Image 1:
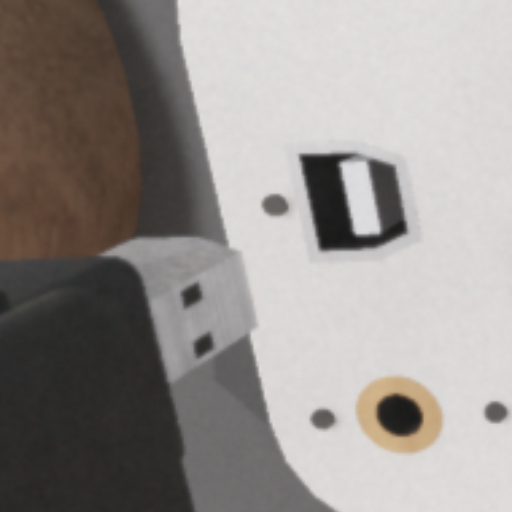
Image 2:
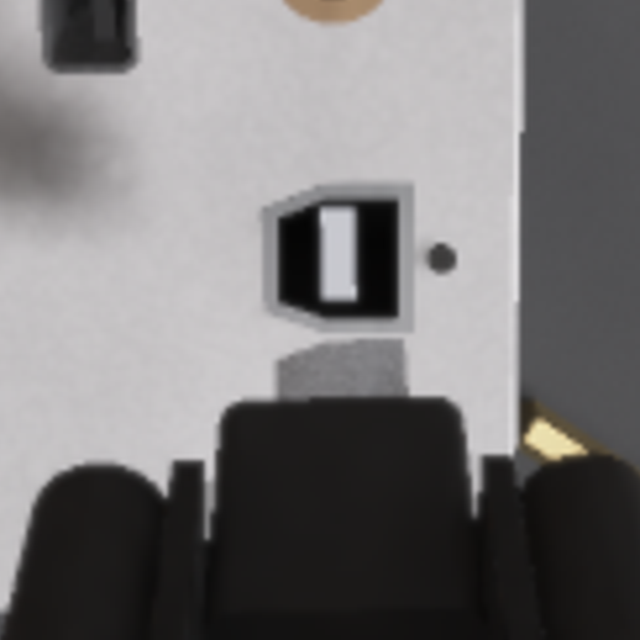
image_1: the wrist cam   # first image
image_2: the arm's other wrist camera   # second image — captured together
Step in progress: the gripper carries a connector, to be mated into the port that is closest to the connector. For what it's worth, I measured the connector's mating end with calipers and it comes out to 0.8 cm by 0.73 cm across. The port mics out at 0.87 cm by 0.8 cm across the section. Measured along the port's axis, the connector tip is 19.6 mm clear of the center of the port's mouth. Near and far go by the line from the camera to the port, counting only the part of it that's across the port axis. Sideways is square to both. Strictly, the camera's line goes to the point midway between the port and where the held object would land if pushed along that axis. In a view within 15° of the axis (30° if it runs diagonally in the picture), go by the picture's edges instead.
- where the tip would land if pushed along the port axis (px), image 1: (355, 201)
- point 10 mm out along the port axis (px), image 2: (339, 326)
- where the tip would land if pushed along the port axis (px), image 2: (338, 259)
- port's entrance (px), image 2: (338, 259)
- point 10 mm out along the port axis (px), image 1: (284, 242)
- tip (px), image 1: (200, 289)
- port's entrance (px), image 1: (355, 201)
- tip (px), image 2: (341, 400)
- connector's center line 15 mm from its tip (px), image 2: (343, 542)
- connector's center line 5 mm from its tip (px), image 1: (150, 318)
